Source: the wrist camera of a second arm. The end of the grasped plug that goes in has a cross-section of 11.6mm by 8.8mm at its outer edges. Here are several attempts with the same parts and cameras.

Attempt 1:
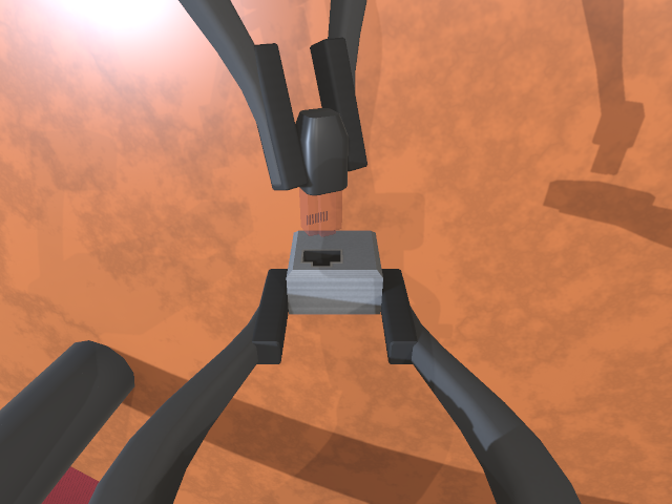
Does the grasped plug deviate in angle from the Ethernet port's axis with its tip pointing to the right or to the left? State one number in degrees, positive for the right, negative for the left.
0.0

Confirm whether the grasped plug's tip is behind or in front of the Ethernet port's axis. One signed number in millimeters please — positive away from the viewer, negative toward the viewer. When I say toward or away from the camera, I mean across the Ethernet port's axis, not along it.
4.6

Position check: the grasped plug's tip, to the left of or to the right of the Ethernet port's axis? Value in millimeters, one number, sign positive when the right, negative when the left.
0.0
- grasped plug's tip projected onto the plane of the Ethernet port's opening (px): (321, 248)

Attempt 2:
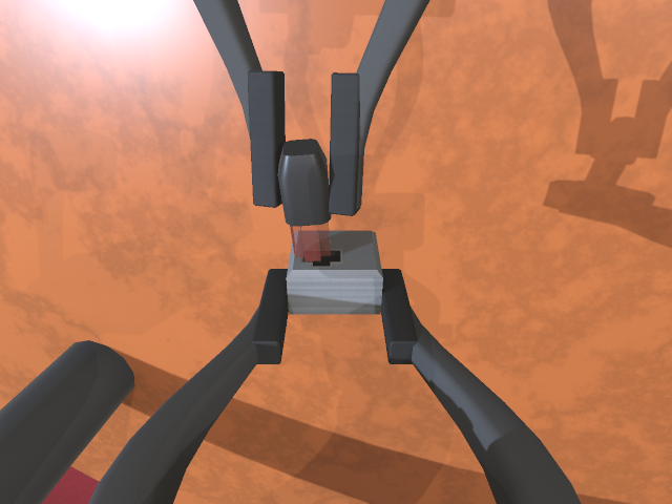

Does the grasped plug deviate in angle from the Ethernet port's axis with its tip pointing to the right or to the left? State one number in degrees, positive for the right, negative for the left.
3.8

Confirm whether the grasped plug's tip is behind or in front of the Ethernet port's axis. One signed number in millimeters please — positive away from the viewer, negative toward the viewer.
1.9

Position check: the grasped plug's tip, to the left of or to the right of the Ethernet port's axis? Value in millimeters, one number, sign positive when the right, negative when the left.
-2.9
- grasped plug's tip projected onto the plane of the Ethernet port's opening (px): (313, 253)

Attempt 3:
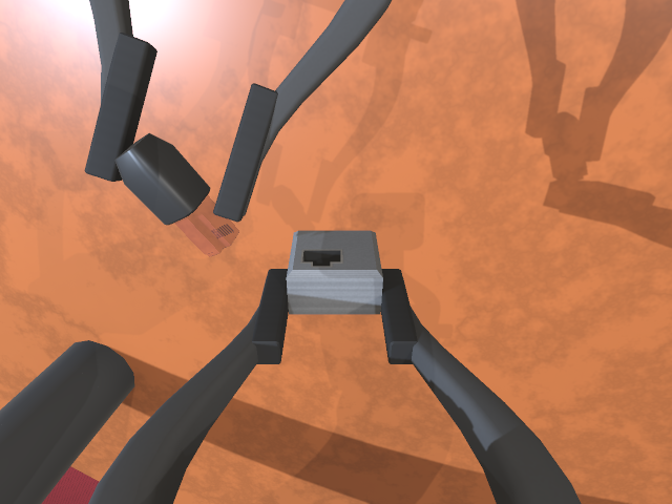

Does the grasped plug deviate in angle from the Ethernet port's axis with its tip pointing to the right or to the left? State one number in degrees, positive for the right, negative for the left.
32.1

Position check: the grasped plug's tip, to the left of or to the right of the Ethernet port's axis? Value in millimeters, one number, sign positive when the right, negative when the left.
-30.6
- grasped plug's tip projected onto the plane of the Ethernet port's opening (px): (225, 263)

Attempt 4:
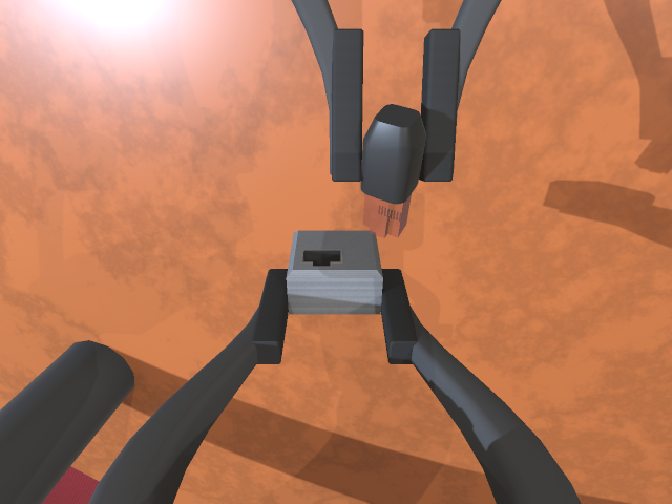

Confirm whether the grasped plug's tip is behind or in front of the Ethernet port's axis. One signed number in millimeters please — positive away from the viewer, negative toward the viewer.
-0.7

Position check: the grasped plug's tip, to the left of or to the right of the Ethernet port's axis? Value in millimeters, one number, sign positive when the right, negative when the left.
19.5
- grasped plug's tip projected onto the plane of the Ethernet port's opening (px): (382, 259)

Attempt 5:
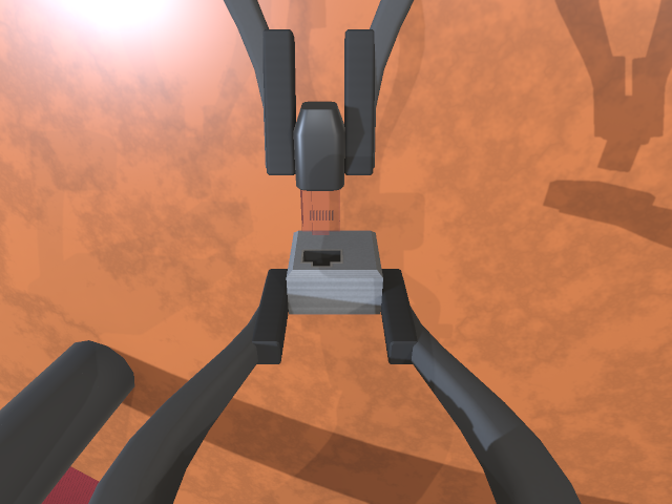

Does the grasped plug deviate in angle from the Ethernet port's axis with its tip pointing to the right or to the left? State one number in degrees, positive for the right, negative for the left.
0.0

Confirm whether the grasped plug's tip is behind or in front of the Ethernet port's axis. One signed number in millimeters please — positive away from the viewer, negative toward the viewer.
0.0

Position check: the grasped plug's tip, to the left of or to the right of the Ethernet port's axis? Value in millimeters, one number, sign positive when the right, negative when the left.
0.0
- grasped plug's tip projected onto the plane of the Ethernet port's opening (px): (321, 256)

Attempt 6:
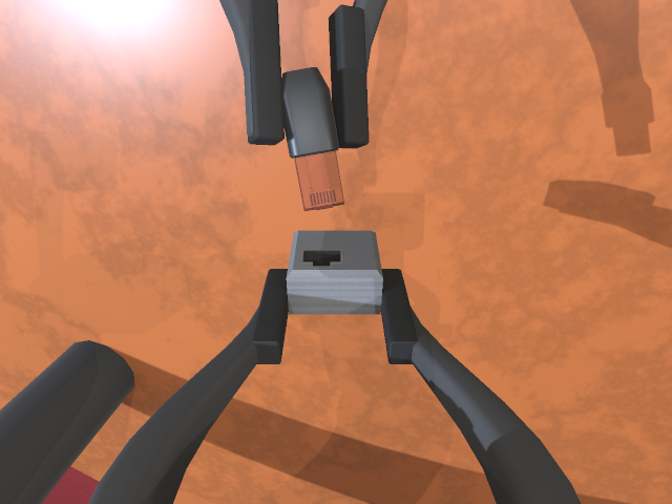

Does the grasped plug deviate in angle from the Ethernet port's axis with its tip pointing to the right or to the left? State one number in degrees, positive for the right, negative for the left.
9.2

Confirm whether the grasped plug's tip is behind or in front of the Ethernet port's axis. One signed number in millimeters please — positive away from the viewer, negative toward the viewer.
-5.4

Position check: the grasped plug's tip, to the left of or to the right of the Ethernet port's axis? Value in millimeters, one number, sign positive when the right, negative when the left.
1.0
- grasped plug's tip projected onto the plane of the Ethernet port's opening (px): (325, 265)

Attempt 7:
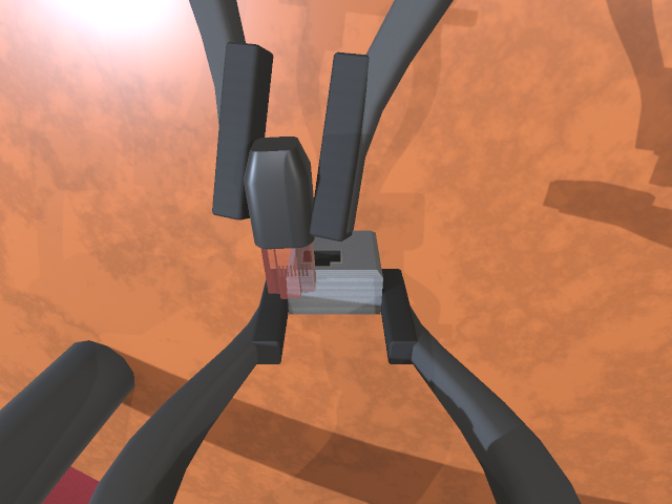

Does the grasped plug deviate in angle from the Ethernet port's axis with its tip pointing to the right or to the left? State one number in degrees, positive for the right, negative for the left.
3.0

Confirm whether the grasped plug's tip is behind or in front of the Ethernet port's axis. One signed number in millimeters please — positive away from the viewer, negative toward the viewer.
-29.1

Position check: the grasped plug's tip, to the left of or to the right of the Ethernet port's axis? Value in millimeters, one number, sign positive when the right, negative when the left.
-8.6
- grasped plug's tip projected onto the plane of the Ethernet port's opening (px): (294, 315)

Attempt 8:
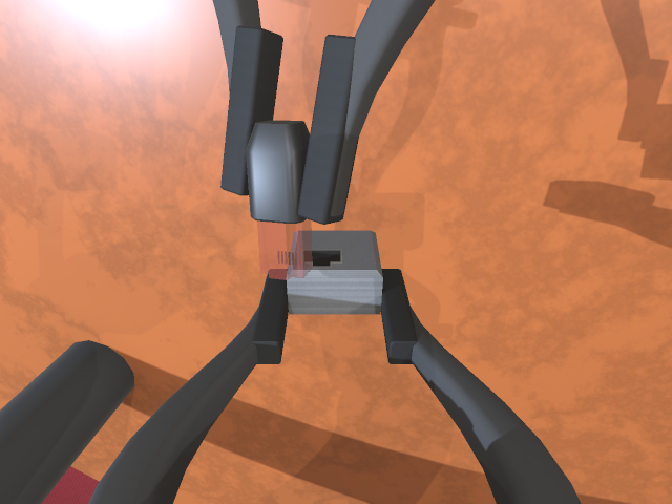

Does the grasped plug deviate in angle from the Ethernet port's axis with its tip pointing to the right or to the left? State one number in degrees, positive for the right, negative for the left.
-0.9

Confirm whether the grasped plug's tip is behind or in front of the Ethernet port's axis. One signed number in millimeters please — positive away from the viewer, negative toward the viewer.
-26.1

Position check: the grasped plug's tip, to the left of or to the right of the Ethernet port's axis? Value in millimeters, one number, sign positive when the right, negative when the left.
-10.2
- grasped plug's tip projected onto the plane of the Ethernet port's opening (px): (289, 309)
